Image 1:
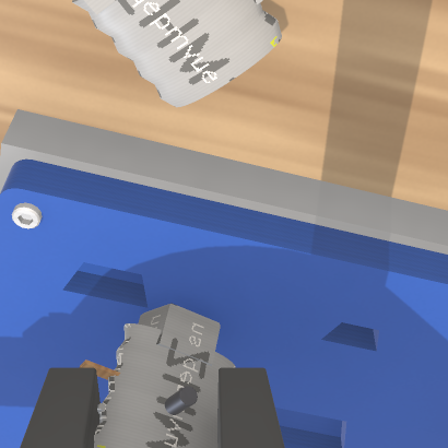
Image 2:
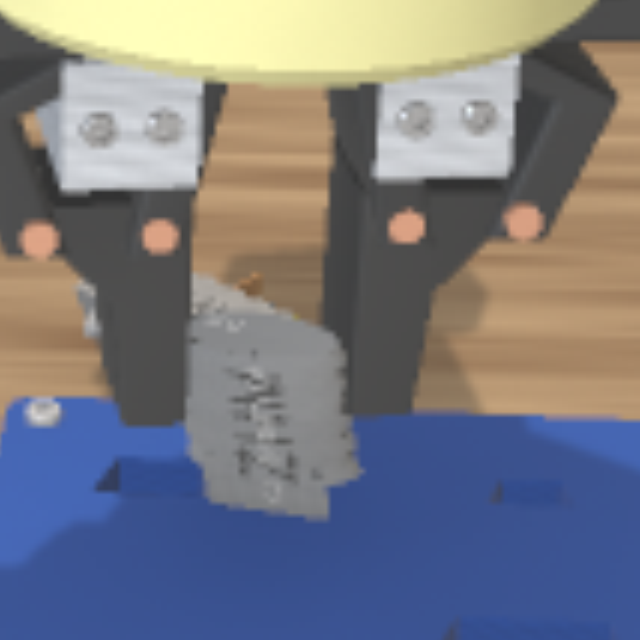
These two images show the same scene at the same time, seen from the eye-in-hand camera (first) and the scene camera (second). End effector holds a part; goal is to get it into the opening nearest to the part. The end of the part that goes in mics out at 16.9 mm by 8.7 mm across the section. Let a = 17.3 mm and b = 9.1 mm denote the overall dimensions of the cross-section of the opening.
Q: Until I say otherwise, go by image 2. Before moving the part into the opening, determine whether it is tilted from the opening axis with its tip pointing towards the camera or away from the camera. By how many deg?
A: 14° away
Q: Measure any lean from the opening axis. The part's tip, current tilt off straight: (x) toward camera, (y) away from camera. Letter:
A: y
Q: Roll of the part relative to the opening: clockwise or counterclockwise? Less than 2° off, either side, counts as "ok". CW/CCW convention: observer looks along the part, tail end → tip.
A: clockwise
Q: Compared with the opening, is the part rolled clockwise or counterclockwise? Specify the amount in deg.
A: 13° clockwise
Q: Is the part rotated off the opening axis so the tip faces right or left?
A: right
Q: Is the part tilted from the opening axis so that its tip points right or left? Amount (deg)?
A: 6° right
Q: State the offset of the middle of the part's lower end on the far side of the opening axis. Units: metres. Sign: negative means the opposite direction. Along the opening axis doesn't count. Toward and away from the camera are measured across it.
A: -0.0052
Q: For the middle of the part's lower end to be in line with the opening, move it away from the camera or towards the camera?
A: away
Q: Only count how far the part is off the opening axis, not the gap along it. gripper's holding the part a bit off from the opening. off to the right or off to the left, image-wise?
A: to the right
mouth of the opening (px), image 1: (109, 284)
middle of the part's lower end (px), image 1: (187, 320)
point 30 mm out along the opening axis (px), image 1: (79, 420)
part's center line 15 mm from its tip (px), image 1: (169, 391)
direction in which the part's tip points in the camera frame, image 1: [0.20, -0.77, 0.61]
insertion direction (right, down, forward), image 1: [0.06, -0.63, 0.78]
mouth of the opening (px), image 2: (156, 476)
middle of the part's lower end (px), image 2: (277, 489)
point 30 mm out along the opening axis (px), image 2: (154, 289)
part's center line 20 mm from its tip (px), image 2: (262, 388)
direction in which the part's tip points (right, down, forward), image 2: [0.16, 0.71, 0.68]
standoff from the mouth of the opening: 0.0015 m
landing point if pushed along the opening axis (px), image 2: (277, 498)
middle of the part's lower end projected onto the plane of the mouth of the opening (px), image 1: (187, 314)
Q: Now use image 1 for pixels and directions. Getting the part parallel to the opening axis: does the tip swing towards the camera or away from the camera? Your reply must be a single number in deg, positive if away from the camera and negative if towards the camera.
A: 14
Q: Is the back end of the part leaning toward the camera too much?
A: No
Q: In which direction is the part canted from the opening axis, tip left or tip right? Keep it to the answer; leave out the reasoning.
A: right
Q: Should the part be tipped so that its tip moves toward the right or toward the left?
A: Its tip should move toward the left.
